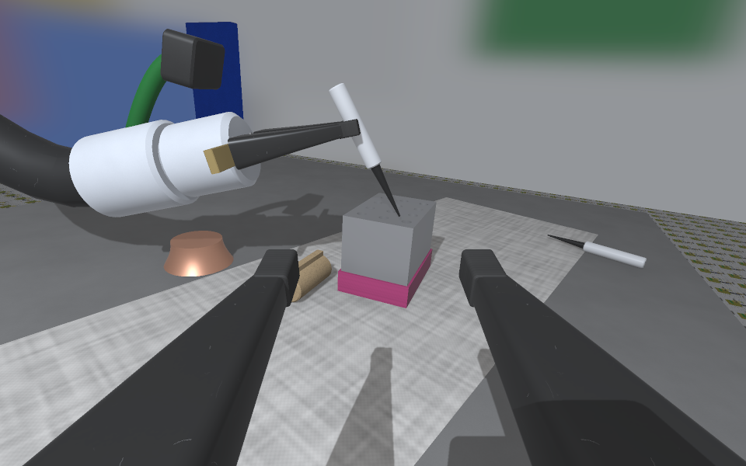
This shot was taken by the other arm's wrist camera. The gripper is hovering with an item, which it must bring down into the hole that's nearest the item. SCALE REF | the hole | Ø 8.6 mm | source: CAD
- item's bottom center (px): (399, 216)
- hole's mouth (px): (406, 221)
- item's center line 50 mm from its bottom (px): (372, 161)
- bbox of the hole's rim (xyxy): [401, 220, 411, 223]
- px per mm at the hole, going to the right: 1.2
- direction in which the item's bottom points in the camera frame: [0.44, 0.84, 0.30]
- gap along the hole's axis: 0.0044 m
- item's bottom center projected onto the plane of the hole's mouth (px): (399, 221)
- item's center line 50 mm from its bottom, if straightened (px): (405, 155)

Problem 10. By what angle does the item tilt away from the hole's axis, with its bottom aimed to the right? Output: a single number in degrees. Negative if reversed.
30

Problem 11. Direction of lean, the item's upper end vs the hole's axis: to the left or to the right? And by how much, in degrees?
left, 30°

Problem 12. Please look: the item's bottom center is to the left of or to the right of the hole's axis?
left

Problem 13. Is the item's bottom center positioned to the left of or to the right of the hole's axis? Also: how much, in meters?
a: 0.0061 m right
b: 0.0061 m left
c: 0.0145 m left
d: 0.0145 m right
b
